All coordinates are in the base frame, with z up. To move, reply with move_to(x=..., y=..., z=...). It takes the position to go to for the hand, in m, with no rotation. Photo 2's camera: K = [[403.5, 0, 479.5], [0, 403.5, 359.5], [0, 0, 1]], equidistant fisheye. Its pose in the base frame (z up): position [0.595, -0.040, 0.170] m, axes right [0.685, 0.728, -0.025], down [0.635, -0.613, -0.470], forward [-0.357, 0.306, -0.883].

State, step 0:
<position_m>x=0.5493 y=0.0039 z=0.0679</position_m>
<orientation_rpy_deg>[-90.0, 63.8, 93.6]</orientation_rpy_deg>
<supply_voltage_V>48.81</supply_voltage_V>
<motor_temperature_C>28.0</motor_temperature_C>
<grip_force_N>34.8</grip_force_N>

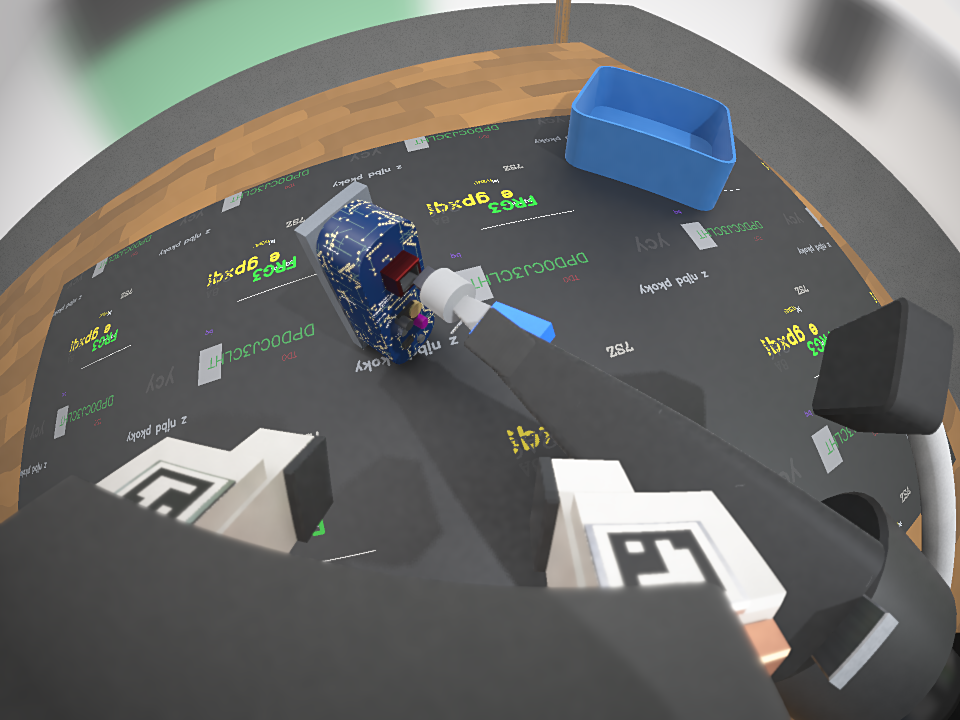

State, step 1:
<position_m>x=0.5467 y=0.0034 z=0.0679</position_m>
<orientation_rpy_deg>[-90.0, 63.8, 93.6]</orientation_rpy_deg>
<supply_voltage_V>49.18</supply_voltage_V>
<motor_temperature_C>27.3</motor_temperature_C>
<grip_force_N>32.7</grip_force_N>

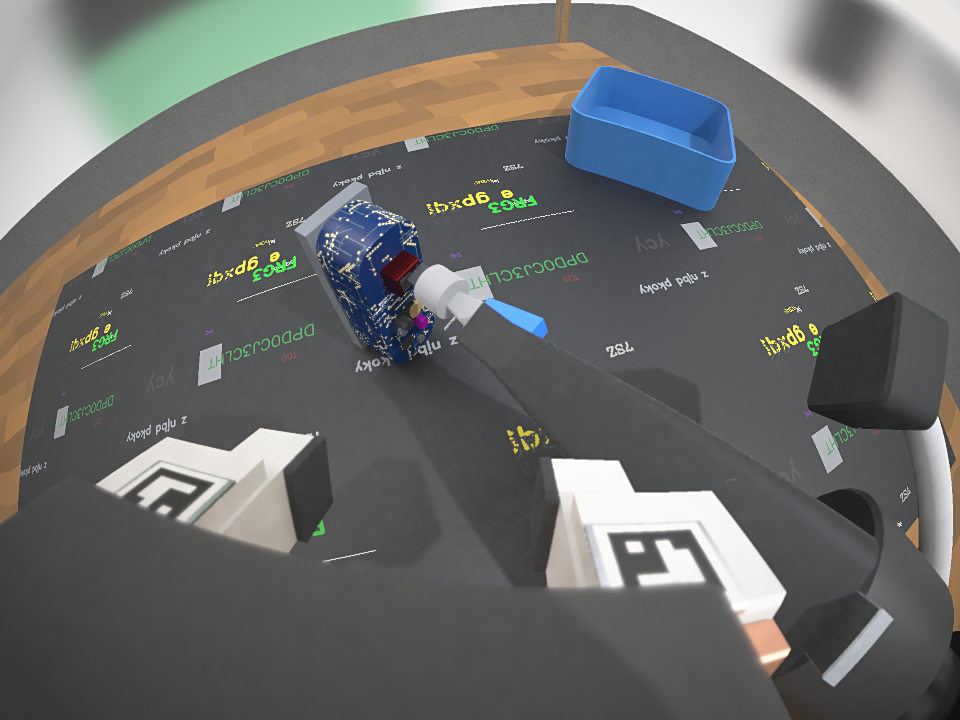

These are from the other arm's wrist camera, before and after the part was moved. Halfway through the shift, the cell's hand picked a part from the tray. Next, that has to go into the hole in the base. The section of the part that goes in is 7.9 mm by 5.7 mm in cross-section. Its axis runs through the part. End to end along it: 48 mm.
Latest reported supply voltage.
49.18 V
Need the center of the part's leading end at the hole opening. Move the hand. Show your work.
Now at x=0.5467 y=0.0034 z=0.0679
Move by x=-0.0035 y=-0.0013 z=-0.0040
x: 0.5467 - 0.0035 = 0.5432
y: 0.0034 - 0.0013 = 0.0021
z: 0.0679 - 0.0040 = 0.0639
So: move_to(x=0.5432, y=0.0021, z=0.0639)
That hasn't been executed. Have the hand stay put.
move_to(x=0.5467, y=0.0034, z=0.0679)
